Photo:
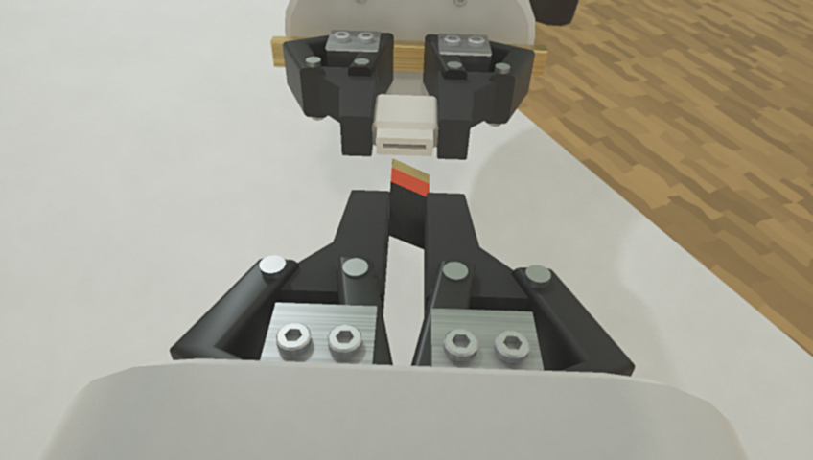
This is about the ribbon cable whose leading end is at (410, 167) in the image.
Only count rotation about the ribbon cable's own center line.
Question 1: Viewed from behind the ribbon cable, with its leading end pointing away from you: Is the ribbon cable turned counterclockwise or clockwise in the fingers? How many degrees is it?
Clockwise, 26 deg
